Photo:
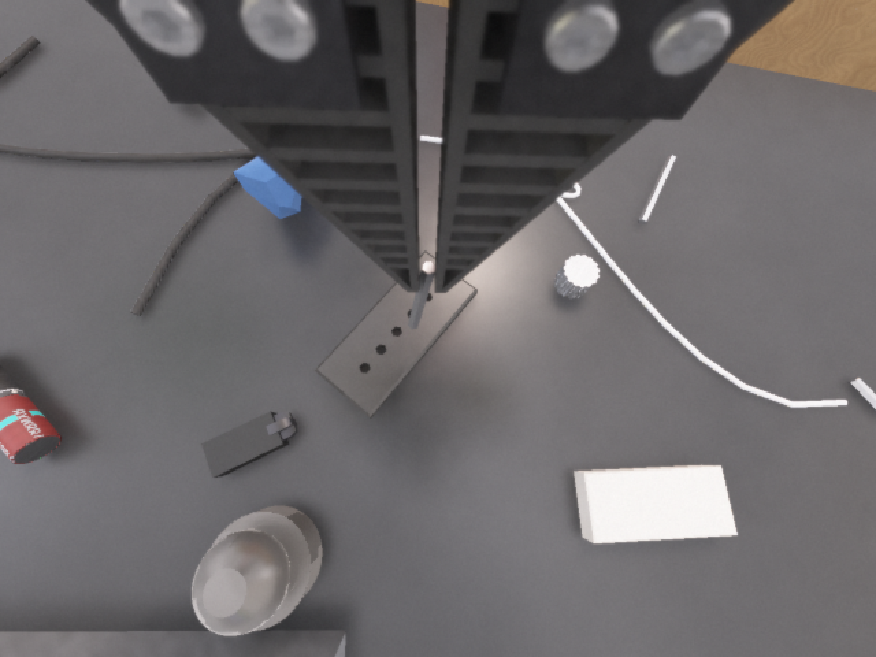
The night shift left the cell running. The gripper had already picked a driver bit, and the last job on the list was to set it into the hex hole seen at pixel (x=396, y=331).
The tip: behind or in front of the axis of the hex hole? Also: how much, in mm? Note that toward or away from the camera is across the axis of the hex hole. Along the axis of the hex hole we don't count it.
6 mm in front
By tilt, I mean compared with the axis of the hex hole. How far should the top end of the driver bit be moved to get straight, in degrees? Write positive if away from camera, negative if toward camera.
-2°
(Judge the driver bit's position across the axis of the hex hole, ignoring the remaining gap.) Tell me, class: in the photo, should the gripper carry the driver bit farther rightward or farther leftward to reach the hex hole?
It should carry it farther leftward.
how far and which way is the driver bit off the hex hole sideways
7 mm right
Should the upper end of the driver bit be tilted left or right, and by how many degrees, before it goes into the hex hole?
Left, 7 degrees
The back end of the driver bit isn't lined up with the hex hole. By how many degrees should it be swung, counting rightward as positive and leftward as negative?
-7°
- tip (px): (413, 324)
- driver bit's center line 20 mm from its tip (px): (419, 301)
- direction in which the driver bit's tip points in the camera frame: [-0.15, 0.33, 0.93]
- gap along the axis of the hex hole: 24 mm
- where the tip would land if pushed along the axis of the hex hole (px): (414, 341)
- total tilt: 8°
